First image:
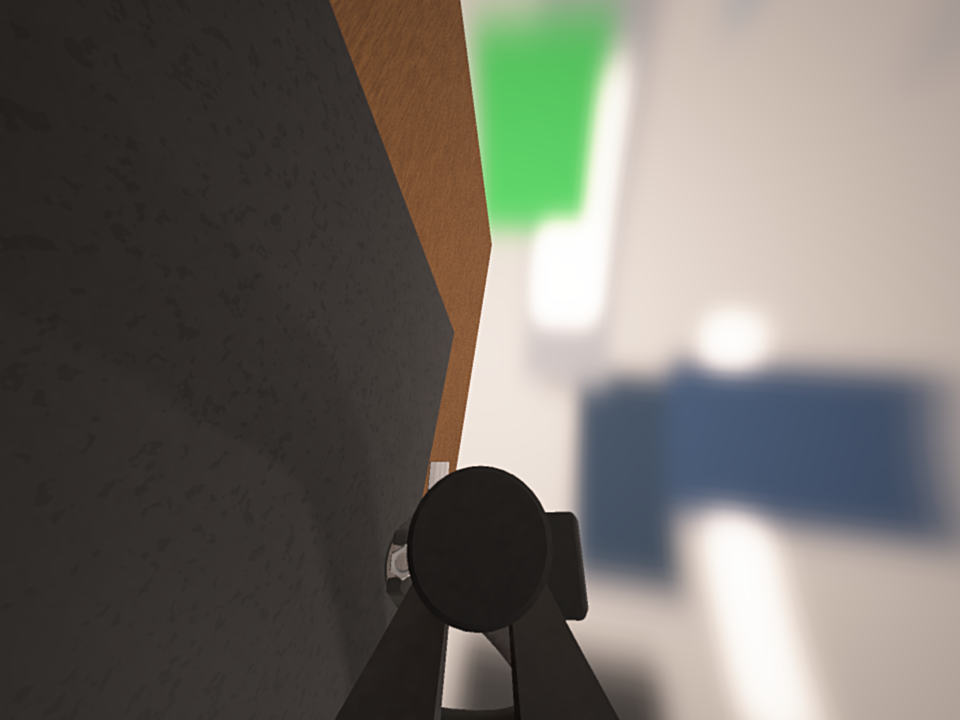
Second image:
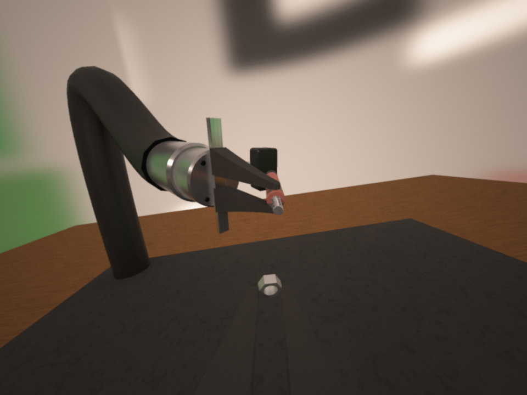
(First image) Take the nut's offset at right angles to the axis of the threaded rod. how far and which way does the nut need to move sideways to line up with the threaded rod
27.5 mm right

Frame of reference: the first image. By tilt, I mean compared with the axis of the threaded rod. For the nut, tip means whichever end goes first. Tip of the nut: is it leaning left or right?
Right.

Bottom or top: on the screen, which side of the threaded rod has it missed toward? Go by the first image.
bottom

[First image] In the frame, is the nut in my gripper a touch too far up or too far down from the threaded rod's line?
down

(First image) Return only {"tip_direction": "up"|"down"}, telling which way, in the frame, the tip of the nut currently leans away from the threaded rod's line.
{"tip_direction": "down"}

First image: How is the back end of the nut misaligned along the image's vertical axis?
Tilted up
